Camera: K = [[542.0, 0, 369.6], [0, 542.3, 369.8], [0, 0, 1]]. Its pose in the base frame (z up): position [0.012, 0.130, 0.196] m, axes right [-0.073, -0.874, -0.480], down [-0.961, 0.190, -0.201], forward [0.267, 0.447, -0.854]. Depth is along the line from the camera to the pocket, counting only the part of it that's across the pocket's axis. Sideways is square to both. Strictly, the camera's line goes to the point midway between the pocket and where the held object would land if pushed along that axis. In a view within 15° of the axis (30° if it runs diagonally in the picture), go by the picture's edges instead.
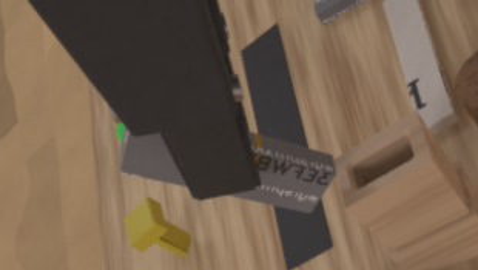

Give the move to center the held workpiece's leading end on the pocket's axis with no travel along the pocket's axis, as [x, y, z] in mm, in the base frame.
[4.4, -19.2, 0.0]
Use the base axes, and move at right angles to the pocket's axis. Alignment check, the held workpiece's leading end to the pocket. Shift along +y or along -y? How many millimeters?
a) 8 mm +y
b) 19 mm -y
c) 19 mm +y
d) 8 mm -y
b
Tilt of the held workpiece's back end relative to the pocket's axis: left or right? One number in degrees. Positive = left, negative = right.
26
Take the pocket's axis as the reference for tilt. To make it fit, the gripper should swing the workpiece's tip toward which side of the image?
Left
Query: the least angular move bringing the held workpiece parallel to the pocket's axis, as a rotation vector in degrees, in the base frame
[30, 3, 0]
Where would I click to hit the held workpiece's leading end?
[320, 185]
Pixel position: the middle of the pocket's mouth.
[380, 159]
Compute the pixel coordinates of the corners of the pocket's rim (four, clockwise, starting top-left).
[349, 164], [405, 131], [412, 155], [355, 187]
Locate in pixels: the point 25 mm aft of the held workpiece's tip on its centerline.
[245, 166]
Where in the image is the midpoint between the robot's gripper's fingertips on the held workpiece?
[220, 158]
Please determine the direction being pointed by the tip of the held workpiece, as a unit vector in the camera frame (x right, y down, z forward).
[0.85, 0.04, 0.53]
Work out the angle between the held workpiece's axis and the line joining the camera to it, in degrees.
65
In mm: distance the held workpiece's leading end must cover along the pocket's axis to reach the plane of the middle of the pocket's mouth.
5 mm
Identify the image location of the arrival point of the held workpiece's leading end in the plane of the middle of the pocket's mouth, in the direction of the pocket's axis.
[329, 192]
